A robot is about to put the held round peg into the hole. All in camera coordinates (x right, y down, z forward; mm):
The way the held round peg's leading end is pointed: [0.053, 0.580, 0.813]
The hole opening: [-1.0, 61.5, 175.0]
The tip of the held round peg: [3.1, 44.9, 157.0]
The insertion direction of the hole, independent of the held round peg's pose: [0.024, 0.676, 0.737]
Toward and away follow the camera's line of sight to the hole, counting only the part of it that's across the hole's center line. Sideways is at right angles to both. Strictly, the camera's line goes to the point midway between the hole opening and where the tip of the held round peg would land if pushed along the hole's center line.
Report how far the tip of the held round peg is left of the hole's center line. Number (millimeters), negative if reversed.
-4.7
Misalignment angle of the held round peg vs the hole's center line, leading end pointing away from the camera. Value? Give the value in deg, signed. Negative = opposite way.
6.9
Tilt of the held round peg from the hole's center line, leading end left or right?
Right
